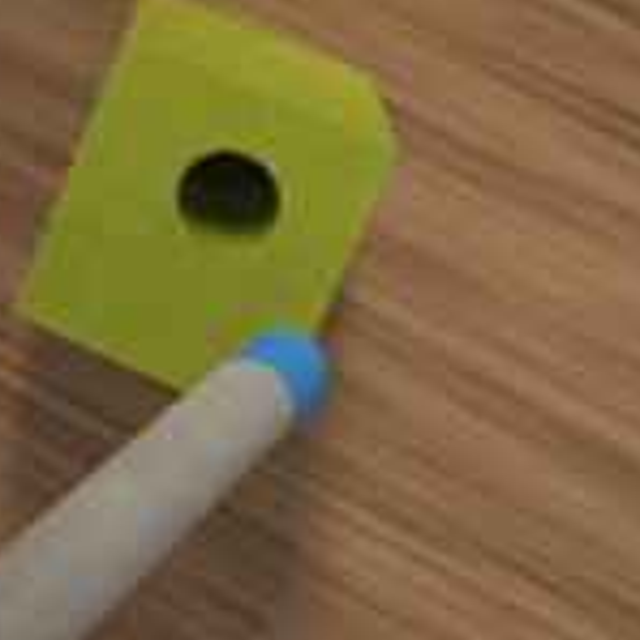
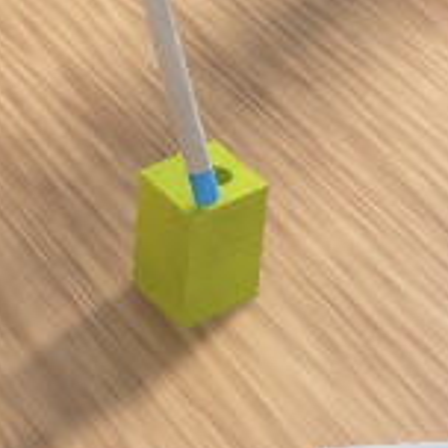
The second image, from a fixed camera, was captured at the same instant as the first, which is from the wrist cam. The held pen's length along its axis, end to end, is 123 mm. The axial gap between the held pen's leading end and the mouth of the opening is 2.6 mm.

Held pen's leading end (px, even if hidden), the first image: (288, 366)
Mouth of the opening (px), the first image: (227, 199)
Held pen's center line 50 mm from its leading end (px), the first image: (96, 542)
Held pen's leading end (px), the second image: (208, 200)
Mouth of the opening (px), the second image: (216, 175)
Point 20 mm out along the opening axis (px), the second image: (220, 125)
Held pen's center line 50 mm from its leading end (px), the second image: (171, 63)
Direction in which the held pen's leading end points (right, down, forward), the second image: [0.27, 0.90, 0.34]
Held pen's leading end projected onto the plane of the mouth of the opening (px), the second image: (207, 207)
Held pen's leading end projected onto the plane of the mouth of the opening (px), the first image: (287, 358)
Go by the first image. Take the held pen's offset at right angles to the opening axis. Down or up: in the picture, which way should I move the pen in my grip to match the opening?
up
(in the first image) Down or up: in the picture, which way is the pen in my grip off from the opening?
down
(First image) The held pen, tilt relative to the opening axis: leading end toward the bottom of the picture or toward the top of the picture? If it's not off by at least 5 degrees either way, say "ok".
ok
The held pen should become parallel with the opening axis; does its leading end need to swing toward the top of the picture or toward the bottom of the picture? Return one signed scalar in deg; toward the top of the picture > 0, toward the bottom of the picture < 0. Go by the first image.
-2
